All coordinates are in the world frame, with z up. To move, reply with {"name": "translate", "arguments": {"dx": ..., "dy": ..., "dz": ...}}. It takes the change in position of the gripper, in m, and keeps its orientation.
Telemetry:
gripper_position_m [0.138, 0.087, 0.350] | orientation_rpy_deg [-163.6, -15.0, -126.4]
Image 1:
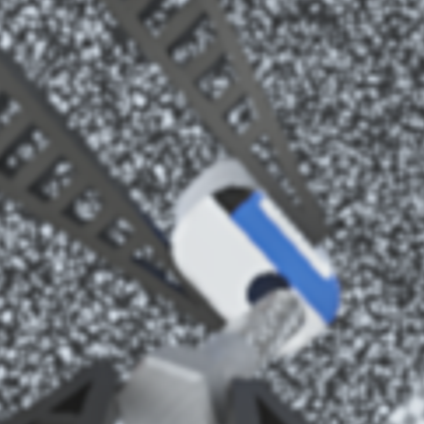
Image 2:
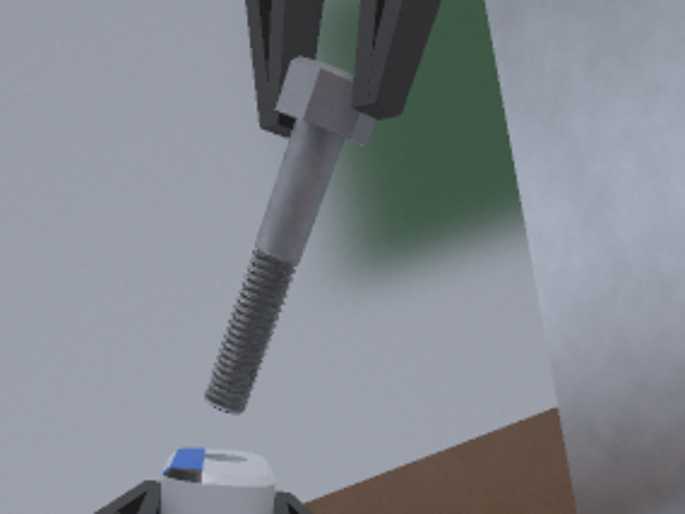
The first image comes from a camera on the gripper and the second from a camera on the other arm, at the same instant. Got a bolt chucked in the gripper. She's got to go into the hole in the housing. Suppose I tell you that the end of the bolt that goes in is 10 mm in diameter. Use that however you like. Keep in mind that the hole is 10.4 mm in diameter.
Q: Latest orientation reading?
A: [-163.6, -15.0, -126.4]

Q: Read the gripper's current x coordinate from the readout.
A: 0.138
